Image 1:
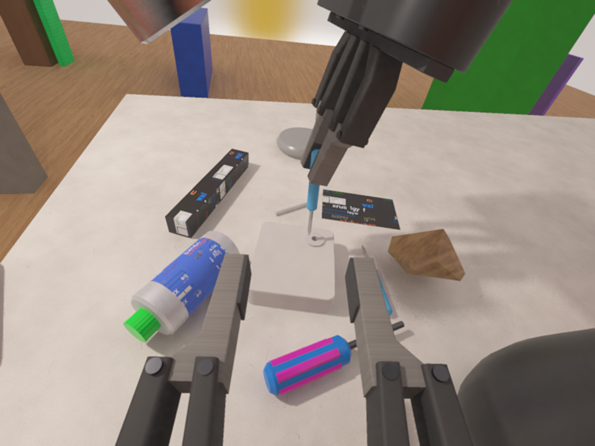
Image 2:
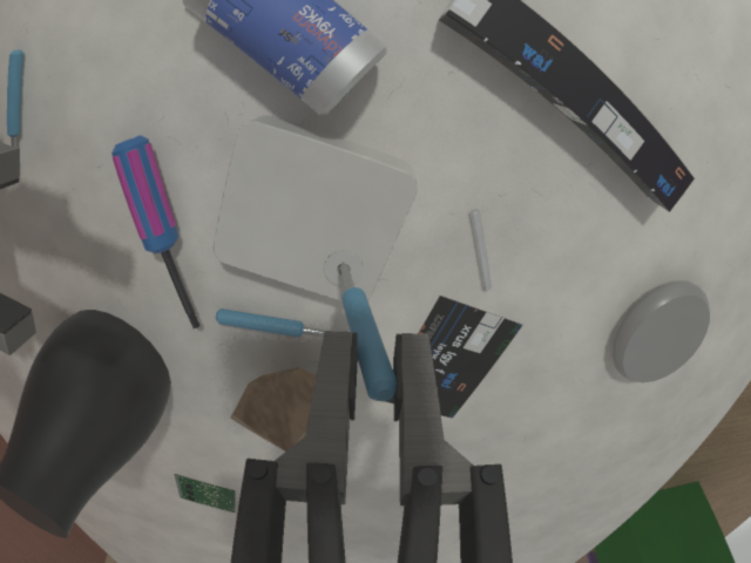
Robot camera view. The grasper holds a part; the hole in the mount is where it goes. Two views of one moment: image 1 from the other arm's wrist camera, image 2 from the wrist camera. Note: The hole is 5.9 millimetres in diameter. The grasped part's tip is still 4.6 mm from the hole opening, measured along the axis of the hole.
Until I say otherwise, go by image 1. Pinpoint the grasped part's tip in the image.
[308, 235]
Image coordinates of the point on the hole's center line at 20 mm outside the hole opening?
[318, 222]
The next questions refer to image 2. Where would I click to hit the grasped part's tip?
[342, 261]
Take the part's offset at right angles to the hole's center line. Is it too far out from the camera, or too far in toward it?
Too far in toward the camera, 6.2 mm.
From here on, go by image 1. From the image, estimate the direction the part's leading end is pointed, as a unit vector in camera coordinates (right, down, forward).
[-0.07, 0.87, 0.49]
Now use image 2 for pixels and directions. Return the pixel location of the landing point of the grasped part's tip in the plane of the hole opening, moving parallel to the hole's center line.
[343, 256]
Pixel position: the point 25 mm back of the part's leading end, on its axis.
[352, 294]
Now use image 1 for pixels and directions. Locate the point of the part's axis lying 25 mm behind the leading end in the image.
[311, 209]
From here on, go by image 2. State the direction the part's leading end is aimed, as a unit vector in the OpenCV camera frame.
[-0.22, -0.54, 0.82]
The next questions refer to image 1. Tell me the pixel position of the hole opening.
[314, 238]
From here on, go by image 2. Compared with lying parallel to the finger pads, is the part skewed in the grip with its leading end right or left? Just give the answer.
left
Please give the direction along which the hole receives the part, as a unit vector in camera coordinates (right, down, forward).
[0.01, -0.53, 0.85]
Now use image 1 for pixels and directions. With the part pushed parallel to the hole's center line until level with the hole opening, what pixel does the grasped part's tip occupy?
[308, 239]
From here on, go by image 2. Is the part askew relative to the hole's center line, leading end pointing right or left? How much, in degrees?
13° left
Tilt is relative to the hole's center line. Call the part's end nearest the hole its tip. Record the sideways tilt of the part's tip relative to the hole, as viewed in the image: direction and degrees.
Left, 13°
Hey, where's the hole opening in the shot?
[343, 269]
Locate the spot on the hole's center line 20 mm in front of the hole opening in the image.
[339, 294]
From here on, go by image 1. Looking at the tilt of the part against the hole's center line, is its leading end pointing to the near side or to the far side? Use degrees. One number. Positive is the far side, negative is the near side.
-12
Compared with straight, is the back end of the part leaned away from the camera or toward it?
Away from the camera
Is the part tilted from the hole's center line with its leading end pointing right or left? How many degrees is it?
4° right
